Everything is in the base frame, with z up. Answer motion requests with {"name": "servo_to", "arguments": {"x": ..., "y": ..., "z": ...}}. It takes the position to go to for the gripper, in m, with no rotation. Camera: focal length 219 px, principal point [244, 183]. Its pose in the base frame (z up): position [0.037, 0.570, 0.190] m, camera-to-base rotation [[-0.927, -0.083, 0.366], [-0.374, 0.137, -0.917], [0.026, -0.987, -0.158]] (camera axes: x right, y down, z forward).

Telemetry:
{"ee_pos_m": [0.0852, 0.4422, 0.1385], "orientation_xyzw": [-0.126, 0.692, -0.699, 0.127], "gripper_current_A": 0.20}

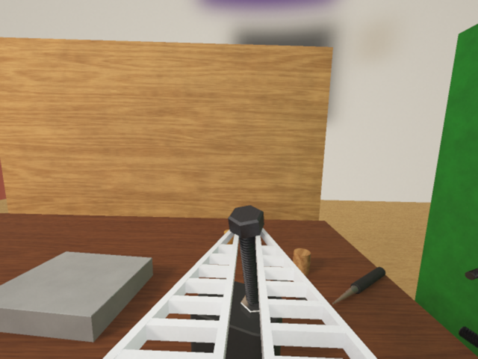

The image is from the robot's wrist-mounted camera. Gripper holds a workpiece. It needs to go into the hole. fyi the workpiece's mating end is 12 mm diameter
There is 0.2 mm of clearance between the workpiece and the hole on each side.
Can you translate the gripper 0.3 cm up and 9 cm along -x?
{"name": "servo_to", "arguments": {"x": -0.0048, "y": 0.4422, "z": 0.1415}}

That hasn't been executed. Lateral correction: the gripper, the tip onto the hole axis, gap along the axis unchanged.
{"name": "servo_to", "arguments": {"x": 0.0841, "y": 0.4413, "z": 0.1385}}
